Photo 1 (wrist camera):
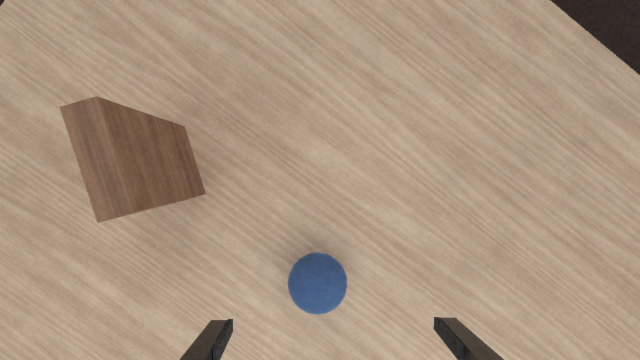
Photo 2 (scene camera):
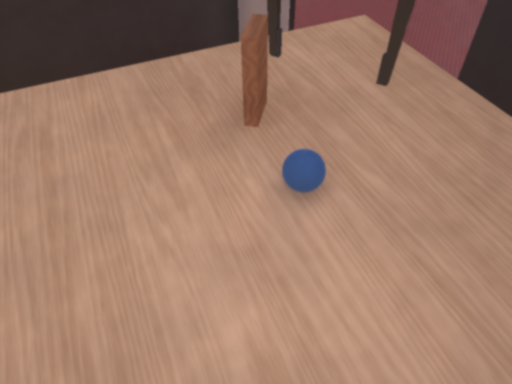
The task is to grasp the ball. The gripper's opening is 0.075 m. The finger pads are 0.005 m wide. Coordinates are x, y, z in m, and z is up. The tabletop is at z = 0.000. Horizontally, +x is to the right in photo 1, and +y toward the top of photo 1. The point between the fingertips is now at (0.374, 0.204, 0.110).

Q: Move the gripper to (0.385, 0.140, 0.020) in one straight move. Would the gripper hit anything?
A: No.

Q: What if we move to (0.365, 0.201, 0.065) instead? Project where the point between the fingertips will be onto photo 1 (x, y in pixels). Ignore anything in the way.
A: (308, 289)

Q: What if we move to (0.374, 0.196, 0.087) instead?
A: (330, 319)
